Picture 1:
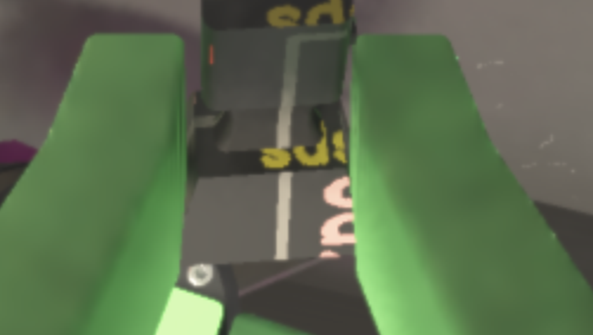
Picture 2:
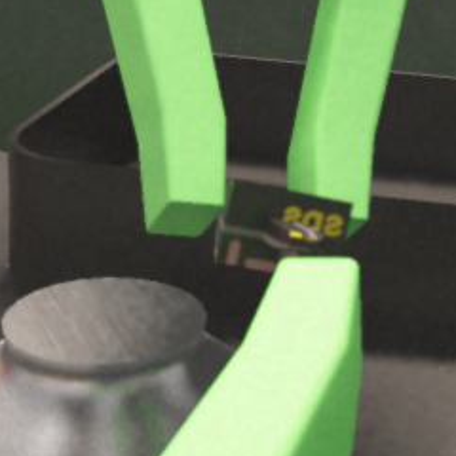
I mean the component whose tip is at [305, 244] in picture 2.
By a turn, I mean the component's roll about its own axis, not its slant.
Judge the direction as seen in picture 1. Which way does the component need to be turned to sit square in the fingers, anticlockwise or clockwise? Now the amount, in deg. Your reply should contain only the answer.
Clockwise, 5 deg
